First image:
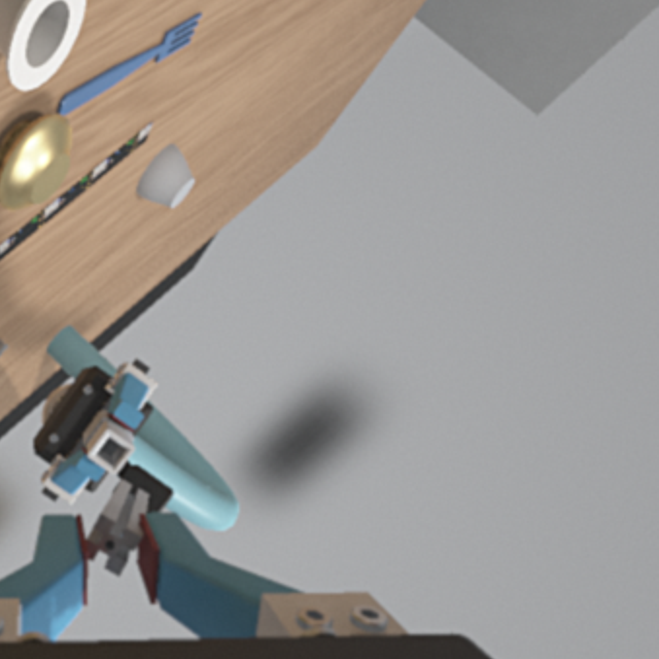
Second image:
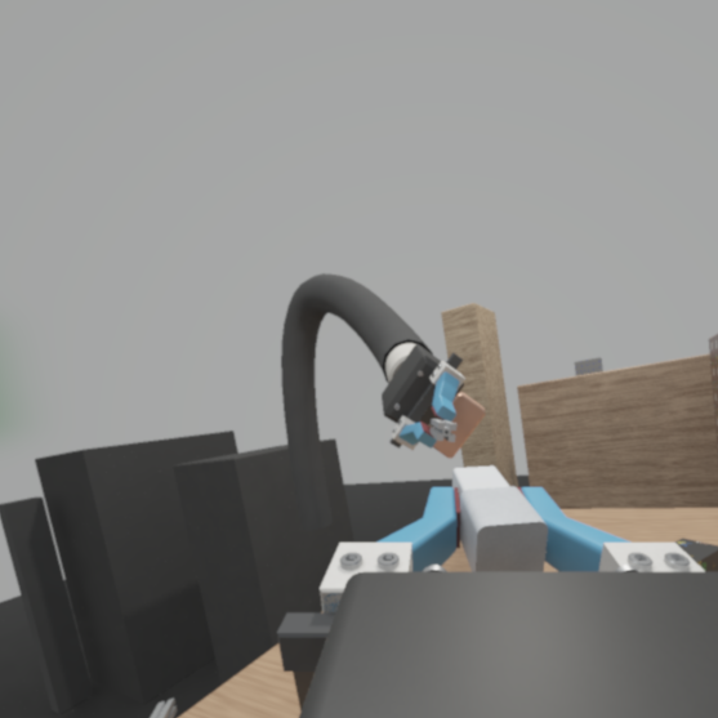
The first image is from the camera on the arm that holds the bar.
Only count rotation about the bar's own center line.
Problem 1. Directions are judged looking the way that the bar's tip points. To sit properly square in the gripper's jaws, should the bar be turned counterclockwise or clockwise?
Counterclockwise
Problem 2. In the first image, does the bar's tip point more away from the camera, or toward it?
Away
